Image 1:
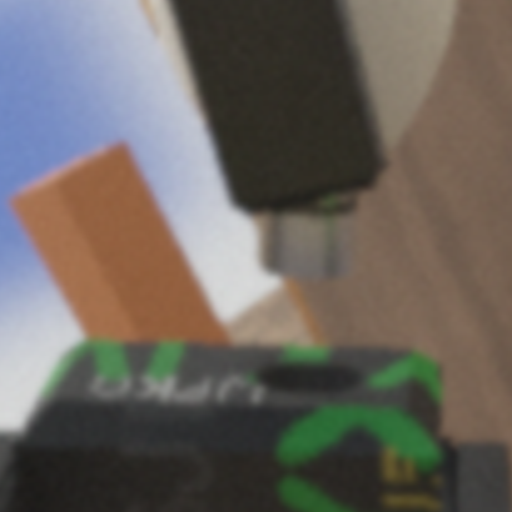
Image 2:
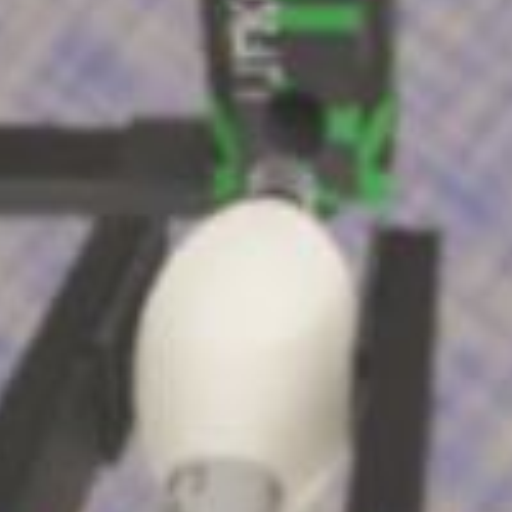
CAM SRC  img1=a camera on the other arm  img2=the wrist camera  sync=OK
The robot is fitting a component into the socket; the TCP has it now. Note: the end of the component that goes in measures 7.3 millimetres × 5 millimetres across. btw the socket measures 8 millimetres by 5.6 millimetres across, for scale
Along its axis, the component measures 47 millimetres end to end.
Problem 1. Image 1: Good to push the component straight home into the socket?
Yes. It's lined up and straight, so push it straight in.
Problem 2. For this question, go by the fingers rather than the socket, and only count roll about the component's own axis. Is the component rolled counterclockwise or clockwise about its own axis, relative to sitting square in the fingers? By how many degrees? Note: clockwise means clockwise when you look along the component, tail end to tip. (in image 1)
0 degrees
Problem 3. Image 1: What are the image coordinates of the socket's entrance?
(309, 375)
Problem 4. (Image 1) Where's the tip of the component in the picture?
(307, 266)
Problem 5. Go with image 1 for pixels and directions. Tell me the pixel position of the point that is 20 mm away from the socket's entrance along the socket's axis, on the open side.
(305, 110)
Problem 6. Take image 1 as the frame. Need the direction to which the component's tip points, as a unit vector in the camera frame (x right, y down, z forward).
[-0.03, 0.89, 0.46]
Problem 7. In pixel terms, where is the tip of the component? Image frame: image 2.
(283, 190)
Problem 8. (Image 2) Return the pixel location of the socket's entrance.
(294, 128)
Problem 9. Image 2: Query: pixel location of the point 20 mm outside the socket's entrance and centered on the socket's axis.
(266, 282)
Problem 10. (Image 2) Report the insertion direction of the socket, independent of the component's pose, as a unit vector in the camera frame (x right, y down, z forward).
[0.03, -0.65, 0.76]
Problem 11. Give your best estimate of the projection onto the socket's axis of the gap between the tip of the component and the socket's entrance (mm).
8.6 mm
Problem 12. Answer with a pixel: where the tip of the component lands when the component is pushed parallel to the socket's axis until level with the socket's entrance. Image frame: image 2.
(294, 128)
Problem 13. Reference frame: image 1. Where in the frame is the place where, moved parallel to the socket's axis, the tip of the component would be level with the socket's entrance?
(309, 375)
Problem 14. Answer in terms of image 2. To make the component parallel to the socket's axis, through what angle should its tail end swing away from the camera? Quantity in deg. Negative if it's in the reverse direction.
0
